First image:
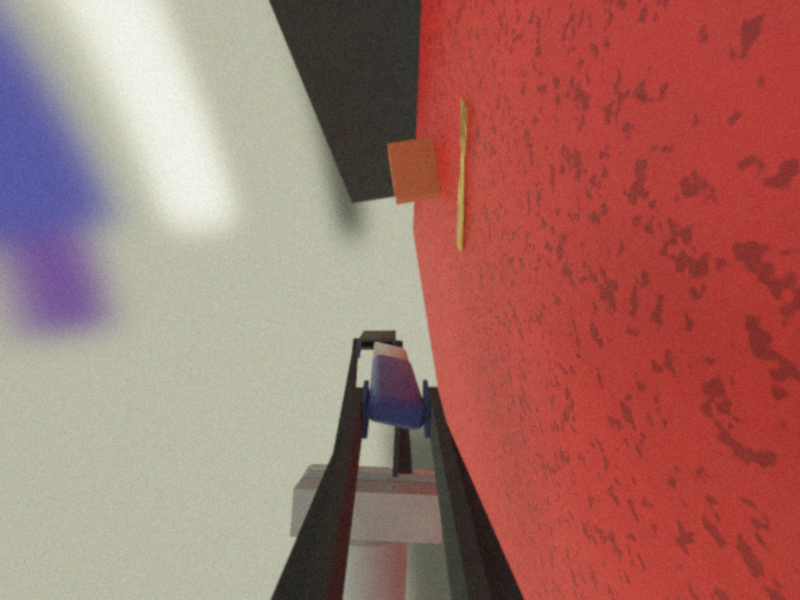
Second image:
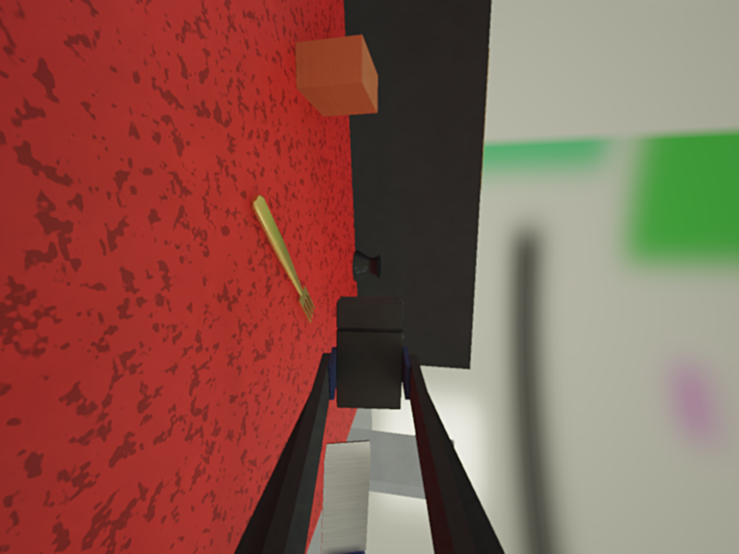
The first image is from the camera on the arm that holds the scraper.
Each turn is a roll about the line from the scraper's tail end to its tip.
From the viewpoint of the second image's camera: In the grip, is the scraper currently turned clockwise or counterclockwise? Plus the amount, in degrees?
Counterclockwise, 14.0°

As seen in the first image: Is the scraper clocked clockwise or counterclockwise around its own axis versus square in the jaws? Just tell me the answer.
Clockwise

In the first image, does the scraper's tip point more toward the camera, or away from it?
Away

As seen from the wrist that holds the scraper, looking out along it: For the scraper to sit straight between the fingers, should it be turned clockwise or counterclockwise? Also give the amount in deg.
Counterclockwise, 14.0°

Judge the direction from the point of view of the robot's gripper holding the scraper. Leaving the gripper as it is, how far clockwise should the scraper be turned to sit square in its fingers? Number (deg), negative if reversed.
-14.0
